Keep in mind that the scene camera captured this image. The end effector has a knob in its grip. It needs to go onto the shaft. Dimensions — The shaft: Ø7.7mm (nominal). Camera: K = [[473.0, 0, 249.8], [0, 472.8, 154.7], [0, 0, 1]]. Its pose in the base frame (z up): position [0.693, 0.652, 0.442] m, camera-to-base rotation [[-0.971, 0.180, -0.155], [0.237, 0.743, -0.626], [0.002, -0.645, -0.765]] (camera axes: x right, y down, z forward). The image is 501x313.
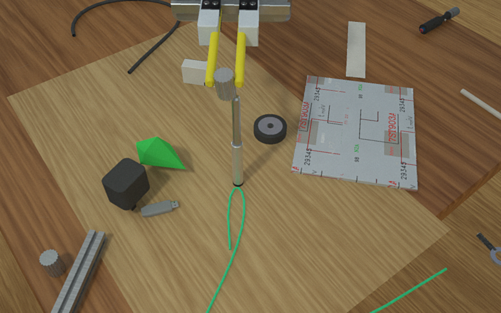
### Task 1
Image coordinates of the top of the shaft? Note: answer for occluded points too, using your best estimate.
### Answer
(235, 96)
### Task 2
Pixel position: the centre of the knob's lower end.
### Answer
(227, 93)
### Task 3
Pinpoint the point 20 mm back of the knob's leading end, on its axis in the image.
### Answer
(223, 77)
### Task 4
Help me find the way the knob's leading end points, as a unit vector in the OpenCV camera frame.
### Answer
[0.08, 0.53, 0.84]
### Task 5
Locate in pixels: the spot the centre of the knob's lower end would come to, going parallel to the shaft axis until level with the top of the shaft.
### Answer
(227, 101)
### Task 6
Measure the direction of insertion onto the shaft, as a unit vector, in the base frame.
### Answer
[0.00, 0.00, -1.00]
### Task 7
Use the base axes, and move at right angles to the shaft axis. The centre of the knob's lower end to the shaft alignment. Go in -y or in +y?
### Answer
-y
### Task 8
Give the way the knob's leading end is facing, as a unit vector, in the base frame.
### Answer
[-0.11, -0.12, -0.99]
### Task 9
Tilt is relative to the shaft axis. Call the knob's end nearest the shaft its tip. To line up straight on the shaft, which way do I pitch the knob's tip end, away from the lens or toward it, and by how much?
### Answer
Toward the lens, 7.8°
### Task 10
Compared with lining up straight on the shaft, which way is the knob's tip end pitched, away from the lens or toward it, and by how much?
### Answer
Away from the lens, 7.8°
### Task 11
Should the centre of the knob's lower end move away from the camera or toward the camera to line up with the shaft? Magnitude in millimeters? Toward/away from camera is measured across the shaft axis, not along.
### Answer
away, 5.6 mm
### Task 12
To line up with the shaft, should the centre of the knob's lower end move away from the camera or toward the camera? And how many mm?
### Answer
away, 5.6 mm
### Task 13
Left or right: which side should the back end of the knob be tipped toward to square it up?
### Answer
Right
